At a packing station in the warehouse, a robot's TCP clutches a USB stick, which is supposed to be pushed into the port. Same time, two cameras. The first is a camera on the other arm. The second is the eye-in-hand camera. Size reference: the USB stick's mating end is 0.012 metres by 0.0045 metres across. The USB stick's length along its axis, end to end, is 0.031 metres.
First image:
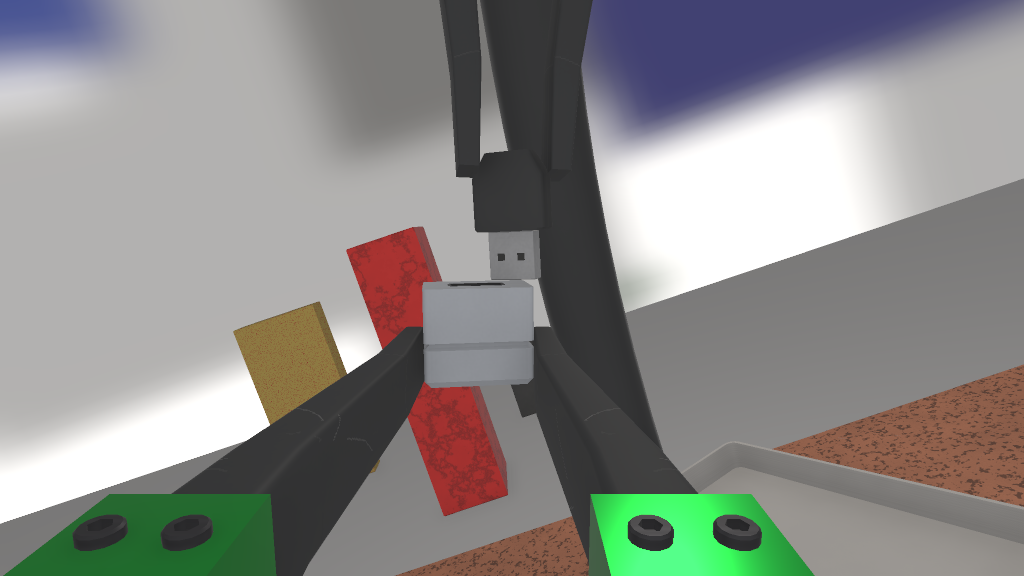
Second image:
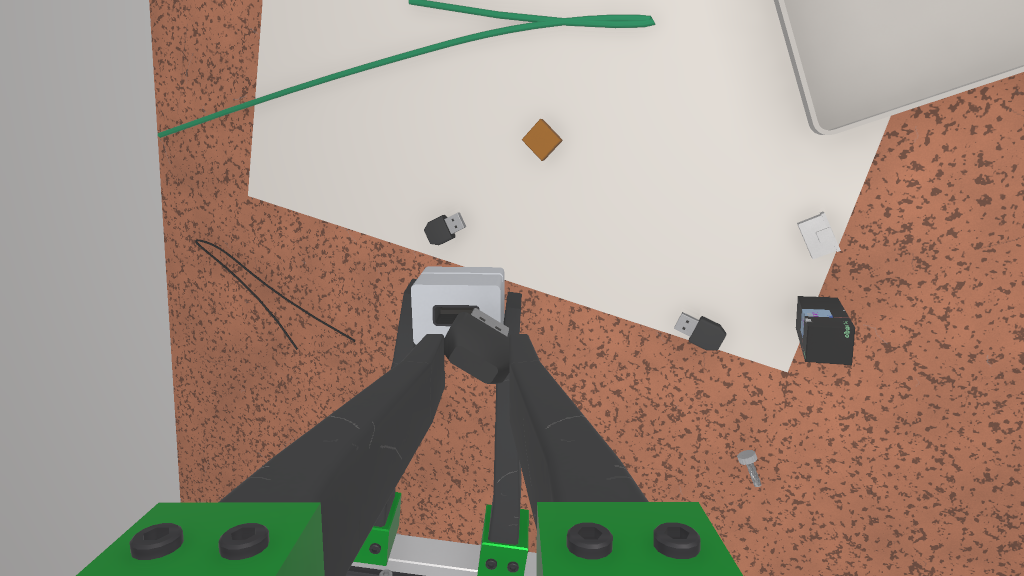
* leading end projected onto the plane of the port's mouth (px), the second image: (489, 322)
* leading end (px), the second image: (488, 323)
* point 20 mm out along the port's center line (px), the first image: (474, 204)
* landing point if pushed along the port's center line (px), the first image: (515, 284)
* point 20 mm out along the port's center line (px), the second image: (446, 339)
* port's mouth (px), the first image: (476, 284)
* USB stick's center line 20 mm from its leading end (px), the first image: (511, 198)
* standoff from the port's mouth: 1.4 mm
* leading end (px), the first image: (515, 278)

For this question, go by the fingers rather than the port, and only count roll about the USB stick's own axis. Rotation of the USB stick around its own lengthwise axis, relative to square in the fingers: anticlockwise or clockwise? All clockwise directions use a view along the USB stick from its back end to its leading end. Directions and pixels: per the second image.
clockwise
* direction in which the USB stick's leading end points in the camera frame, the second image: [0.08, -0.27, 0.96]

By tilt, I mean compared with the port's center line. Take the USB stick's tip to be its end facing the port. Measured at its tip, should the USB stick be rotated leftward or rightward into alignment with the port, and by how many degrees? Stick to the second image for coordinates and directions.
Leftward, 2°

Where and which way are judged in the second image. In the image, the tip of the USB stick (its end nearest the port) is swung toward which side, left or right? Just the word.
right

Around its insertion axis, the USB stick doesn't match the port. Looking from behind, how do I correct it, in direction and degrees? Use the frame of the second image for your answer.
Counter-clockwise by 31°

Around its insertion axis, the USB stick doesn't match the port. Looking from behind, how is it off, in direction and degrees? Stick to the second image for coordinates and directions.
Clockwise by 31°
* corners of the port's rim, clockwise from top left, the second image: (434, 307), (477, 307), (477, 324), (435, 323)
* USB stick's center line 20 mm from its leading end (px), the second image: (479, 348)
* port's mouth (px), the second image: (456, 315)
